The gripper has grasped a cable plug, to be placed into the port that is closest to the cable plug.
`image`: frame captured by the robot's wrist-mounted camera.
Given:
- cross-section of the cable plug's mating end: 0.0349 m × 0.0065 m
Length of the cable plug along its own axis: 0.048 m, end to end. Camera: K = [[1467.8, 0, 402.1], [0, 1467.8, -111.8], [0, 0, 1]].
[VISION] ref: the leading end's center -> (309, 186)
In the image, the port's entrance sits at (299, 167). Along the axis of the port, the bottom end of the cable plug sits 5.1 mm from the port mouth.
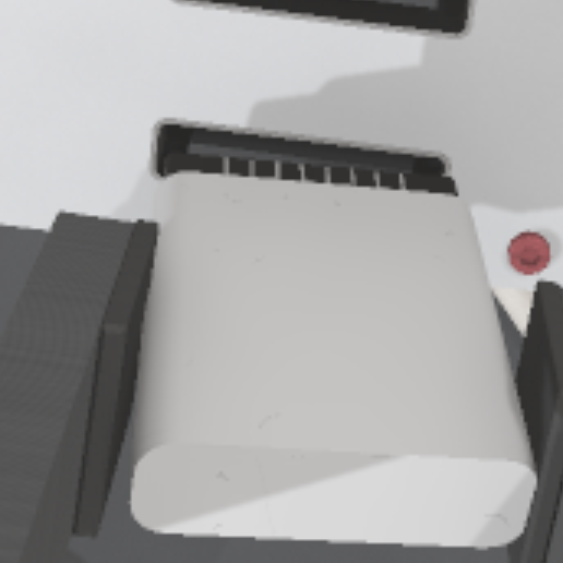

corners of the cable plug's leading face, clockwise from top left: (167, 150), (456, 176), (446, 220), (160, 196)
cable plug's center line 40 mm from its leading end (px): (332, 432)
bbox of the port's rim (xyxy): [154, 122, 446, 211]
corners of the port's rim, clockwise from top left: (159, 122), (446, 158), (438, 211), (154, 175)
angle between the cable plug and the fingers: 11°
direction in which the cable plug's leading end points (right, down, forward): [-0.11, -0.40, 0.91]
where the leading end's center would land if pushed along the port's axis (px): (313, 167)
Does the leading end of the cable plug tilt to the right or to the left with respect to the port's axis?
left
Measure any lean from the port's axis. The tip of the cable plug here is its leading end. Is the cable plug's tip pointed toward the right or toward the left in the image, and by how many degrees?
Toward the left, 9°
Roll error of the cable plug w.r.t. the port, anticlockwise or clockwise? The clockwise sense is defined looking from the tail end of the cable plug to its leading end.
clockwise
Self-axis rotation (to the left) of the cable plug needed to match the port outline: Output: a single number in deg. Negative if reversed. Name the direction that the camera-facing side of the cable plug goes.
3
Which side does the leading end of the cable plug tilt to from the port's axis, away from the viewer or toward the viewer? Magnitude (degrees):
toward, 8°
